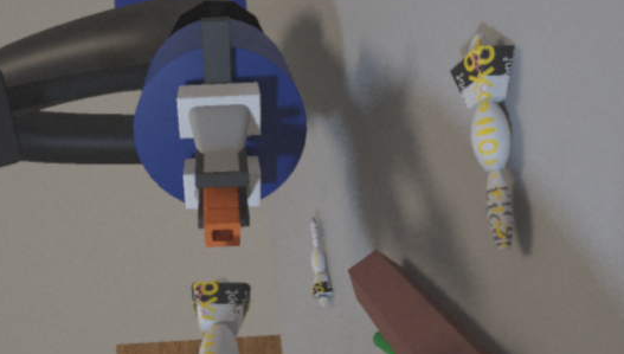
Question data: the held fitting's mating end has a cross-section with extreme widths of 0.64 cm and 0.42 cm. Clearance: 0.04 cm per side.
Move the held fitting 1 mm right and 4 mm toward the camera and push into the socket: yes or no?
No. Swing the held fitting's back end 3° right, pivoting on its leading end. Twist it 2° counterclockwise, as seen from its back end. Then make that move, and slide it straight in.
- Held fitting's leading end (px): (221, 279)
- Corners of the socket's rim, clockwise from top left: (211, 229), (233, 229), (233, 240), (211, 241)
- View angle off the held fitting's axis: 43°
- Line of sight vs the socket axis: 38°
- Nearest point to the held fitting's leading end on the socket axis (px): (223, 270)
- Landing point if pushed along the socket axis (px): (220, 244)
